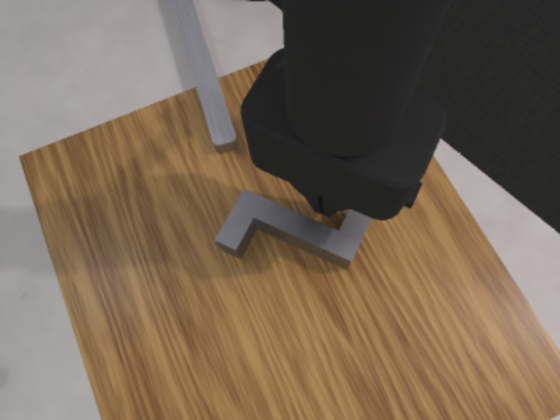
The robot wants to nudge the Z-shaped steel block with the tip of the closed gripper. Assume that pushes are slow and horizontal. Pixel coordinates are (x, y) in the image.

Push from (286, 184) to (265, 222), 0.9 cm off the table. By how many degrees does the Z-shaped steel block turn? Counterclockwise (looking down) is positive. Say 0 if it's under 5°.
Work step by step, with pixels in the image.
In the image, it goes mostly down.
The center of mass is at (296, 229).
The push's line passes left of the center of mass.
Pushing down, left of the center of mass, turns it counterclockwise.
Answer: 23
